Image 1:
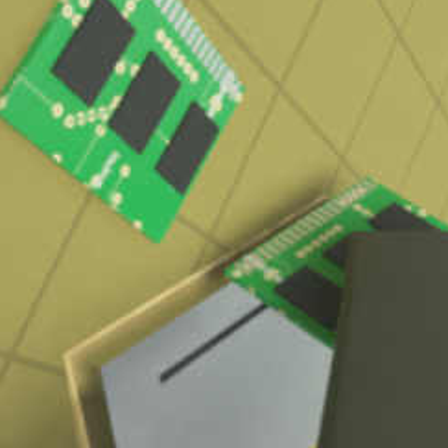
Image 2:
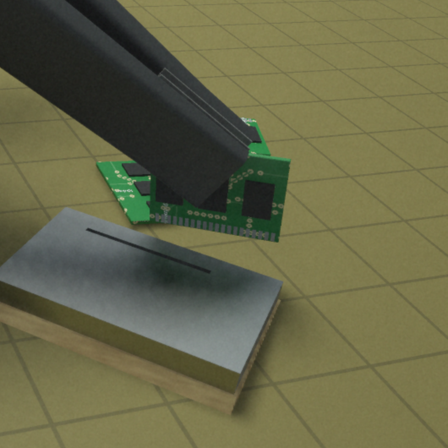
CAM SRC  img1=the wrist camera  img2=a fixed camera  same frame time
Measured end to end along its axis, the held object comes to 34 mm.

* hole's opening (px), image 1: (235, 326)
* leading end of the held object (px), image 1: (300, 221)
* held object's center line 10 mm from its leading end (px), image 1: (338, 246)
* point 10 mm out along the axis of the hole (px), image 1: (276, 339)
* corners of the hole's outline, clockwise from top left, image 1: (158, 375), (298, 277), (299, 285), (160, 385)
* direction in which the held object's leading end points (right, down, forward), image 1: [-0.79, -0.52, 0.32]
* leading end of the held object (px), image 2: (212, 230)
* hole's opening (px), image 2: (146, 250)
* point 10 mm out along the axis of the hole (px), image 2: (152, 223)
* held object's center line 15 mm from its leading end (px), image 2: (215, 195)
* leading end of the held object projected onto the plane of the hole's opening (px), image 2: (209, 244)
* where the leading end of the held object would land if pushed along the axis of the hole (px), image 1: (278, 216)
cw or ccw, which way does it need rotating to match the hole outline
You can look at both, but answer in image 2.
cw
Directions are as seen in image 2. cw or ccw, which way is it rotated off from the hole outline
ccw
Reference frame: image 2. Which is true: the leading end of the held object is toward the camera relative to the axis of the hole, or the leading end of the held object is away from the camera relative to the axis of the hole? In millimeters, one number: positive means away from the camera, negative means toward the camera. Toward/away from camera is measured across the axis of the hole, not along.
+14.0
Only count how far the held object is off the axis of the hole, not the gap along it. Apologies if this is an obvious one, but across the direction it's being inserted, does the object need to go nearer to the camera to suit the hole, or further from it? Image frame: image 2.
nearer
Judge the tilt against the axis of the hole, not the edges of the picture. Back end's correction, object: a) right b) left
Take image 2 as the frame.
a
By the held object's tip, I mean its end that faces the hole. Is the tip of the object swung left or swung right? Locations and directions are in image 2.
It's swung right.
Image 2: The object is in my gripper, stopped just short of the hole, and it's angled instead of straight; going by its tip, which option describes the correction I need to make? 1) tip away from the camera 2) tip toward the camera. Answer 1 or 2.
2
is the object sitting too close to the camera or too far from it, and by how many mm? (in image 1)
too far from the camera, 3.5 mm
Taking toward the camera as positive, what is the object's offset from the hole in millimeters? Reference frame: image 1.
-3.5 mm
